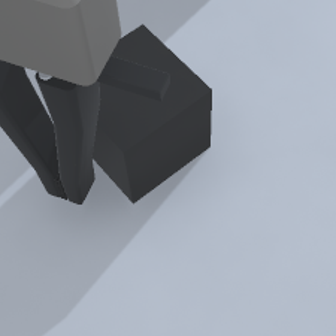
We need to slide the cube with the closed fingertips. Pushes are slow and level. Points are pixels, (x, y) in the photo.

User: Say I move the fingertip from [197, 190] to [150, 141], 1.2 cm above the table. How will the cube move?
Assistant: It slides along with almost no turn.
